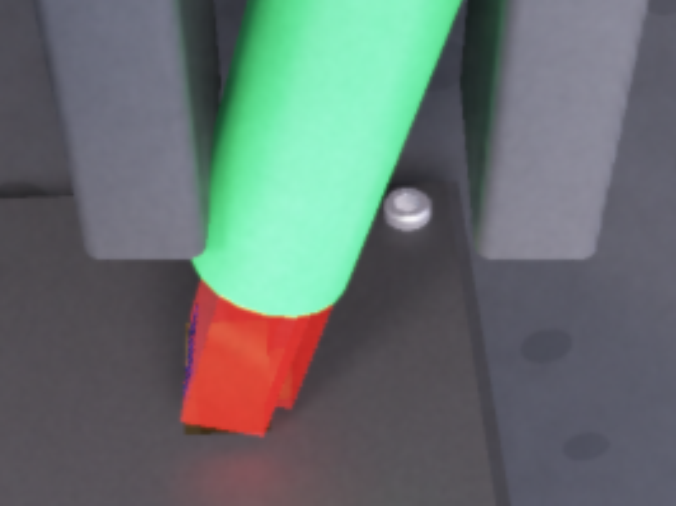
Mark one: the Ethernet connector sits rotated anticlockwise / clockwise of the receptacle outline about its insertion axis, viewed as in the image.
clockwise
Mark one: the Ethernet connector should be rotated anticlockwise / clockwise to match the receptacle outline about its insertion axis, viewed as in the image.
anticlockwise
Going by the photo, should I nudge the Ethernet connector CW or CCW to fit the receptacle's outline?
Nudge it 3° CCW.
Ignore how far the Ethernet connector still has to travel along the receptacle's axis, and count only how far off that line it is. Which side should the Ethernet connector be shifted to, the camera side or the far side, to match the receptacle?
The far side, 1 mm.
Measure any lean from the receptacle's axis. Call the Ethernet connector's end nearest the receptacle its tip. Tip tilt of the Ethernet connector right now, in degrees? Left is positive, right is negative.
+16°
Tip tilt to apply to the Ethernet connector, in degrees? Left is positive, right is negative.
-16°
